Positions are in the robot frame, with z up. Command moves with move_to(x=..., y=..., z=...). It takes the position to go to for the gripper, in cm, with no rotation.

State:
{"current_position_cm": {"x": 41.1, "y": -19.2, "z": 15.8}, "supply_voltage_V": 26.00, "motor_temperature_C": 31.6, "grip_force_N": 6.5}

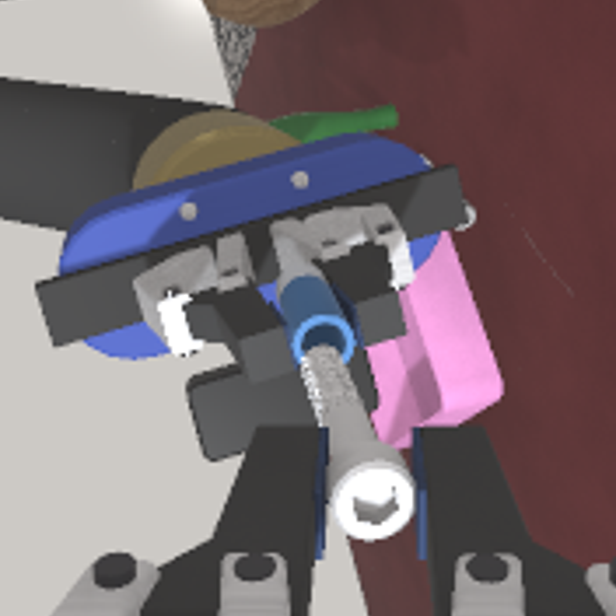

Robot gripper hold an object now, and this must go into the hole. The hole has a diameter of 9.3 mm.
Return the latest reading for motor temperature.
31.6 C
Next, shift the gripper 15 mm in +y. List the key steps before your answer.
Now at {"x": 41.1, "y": -19.2, "z": 15.8}
Move by {"x": 0.0, "y": 1.5, "z": 0.0}
x: 41.1 + 0.0 = 41.1
y: -19.2 + 1.5 = -17.7
z: 15.8 + 0.0 = 15.8
Final answer: move_to(x=41.1, y=-17.7, z=15.8)
